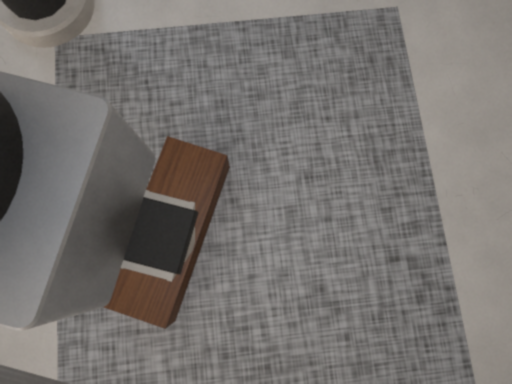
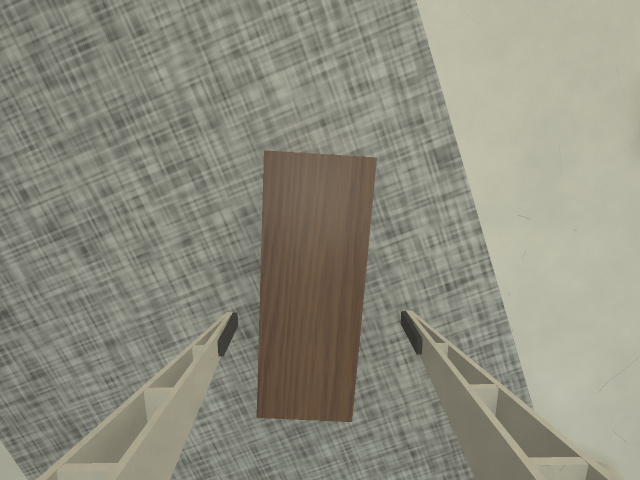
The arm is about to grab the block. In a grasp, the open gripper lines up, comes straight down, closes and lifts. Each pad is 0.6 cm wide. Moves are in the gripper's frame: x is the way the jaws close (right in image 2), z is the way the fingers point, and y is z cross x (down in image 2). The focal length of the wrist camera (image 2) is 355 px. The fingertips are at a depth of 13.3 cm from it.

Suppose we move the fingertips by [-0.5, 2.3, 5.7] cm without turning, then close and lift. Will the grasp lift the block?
Yes.

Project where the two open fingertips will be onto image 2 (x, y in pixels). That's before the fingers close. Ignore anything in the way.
[252, 312] and [364, 311]
